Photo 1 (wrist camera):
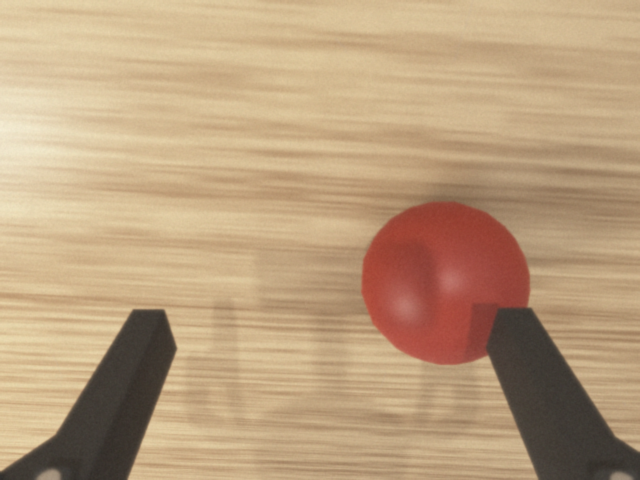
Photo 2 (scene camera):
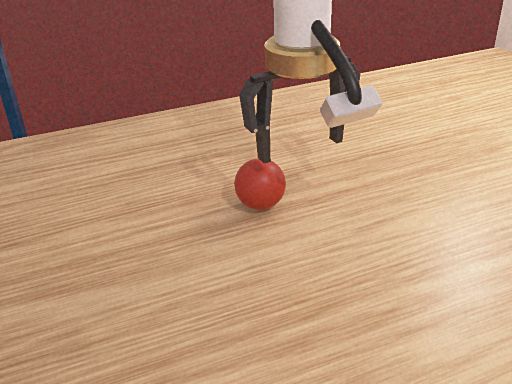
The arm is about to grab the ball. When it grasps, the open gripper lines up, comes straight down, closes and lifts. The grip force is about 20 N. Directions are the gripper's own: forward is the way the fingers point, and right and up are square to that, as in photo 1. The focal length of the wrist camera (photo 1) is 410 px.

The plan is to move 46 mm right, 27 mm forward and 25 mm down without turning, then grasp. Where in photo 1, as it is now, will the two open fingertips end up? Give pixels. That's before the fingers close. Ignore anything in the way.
(330, 322) and (578, 321)

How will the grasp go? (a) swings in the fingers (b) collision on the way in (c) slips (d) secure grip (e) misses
c
